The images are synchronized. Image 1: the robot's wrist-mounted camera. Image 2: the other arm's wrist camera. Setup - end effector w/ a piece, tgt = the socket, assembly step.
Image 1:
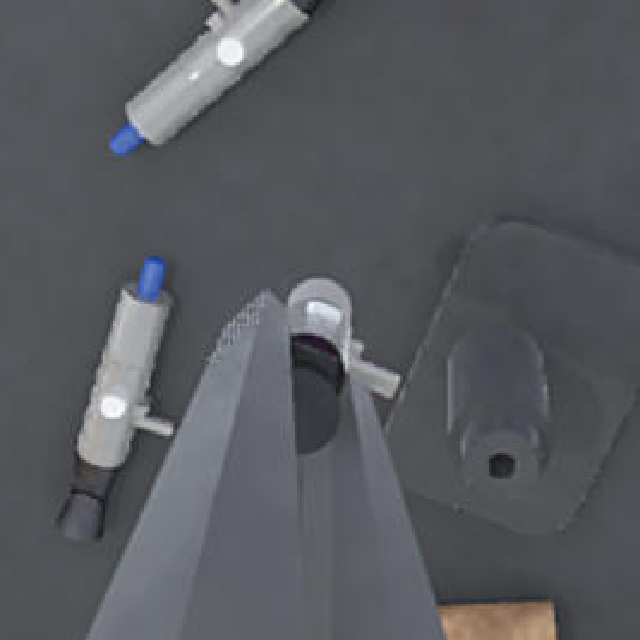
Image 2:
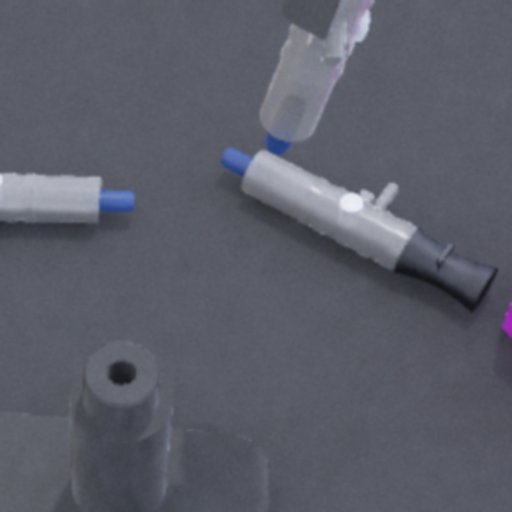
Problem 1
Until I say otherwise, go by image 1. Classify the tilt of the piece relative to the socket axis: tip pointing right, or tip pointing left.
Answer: left
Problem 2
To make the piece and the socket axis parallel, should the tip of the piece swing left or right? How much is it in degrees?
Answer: right, 2 degrees
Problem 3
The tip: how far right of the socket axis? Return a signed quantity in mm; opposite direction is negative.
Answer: -24.6
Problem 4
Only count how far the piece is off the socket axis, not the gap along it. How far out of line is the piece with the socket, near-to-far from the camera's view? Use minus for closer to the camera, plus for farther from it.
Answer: -27.5 mm
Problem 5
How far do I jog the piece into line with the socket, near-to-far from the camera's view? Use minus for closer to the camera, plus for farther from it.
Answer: +27.5 mm
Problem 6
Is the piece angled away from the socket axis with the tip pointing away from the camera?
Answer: yes
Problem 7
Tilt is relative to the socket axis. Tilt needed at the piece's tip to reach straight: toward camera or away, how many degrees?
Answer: Toward, 10°
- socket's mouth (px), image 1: (501, 467)
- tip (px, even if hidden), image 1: (321, 300)
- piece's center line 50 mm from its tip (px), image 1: (296, 410)
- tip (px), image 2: (275, 147)
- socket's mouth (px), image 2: (121, 372)
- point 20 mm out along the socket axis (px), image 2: (123, 289)
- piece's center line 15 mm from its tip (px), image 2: (306, 73)
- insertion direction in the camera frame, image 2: [0.06, 0.45, 0.89]
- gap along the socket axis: 10.9 mm
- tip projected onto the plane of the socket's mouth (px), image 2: (268, 196)
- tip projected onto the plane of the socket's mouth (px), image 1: (327, 269)
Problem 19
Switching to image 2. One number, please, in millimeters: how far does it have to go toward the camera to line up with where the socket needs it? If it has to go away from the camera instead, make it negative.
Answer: +32.1 mm
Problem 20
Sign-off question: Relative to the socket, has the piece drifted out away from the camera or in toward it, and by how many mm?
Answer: Out away from the camera, 32.1 mm
